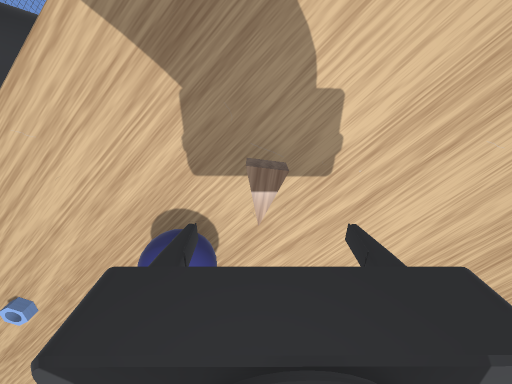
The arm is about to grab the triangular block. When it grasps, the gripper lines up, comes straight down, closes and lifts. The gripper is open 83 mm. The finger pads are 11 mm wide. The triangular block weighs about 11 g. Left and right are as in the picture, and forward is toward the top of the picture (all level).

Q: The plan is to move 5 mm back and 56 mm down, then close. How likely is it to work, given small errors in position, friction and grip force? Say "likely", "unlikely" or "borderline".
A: borderline

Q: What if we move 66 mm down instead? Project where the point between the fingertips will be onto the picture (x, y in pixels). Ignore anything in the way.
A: (266, 184)

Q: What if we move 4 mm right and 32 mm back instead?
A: (277, 274)

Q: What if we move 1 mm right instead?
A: (274, 231)

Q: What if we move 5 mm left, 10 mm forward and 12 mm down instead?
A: (263, 205)

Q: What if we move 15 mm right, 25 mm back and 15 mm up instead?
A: (299, 285)

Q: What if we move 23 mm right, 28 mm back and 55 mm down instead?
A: (293, 220)

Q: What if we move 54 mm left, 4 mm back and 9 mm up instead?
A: (170, 248)
